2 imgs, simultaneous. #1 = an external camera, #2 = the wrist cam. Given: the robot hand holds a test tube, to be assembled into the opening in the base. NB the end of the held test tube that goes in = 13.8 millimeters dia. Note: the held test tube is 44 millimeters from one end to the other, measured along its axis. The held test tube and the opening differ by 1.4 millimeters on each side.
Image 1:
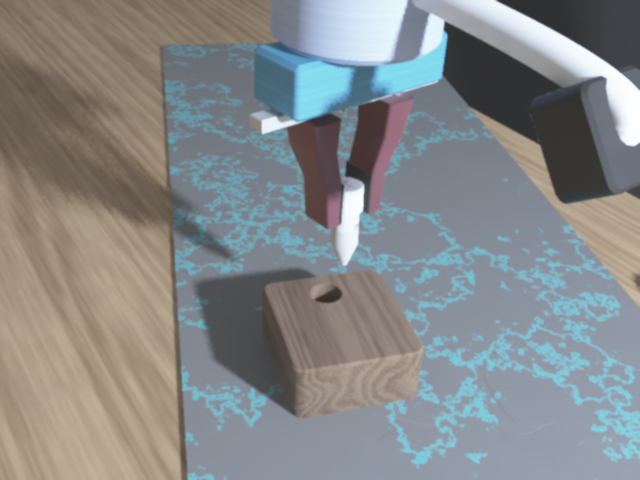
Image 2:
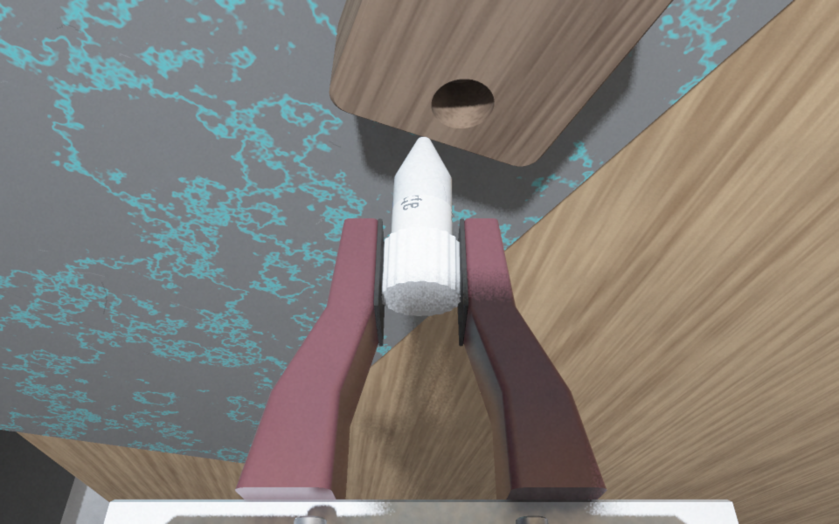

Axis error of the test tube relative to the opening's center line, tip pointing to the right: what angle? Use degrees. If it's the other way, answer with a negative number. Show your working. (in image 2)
Tip at (423, 141)
30 mm back along its center line: (421, 244)
If it were straight, that would be at (424, 237)
The difference has a component of 3.1 px to the left
At about 4.48 px/mm, that's 3.1 / 4.48 = 0.7 mm
Its rear end leans asin(0.7 / 30) = 1° that way, so its tip points to the right
Answer: +1
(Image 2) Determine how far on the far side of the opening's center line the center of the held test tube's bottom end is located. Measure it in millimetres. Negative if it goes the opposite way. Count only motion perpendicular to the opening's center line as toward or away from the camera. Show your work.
Image 2: tip at (423, 141), opening at (462, 104)
Image 1: tip at (343, 263), opening at (325, 293)
Let g be the gap along the axis, d the offset away from image 2's camera, and s the offset to the right in image 2
s ≈ -10.2 mm
In image 2 it looks 8.1 mm out along the axis: 0.65 g + 0.76 d + 0.04 s = 8.1
In image 1 it looks 7.9 mm across the axis (right is positive): -0.71 d - 0.7 s = 7.9
Solving: g = 14.3 mm, d = -1.1 mm
Answer: -1.1
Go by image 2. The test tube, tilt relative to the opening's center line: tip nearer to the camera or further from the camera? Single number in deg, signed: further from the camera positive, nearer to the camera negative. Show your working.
If it were straight, the test tube would be seen about 44° from end-on
It's seen about 49° from end-on
Its rear end leans 49 - 44 = 5° further from the camera, so its tip points nearer to the camera
Answer: -5
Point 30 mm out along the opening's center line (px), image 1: (329, 243)
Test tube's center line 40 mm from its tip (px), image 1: (345, 191)
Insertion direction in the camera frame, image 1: [-0.05, 0.84, 0.54]
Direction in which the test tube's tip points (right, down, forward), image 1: [-0.01, 0.88, 0.48]
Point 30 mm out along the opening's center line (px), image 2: (467, 190)
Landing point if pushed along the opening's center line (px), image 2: (423, 103)
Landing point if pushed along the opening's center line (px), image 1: (341, 286)
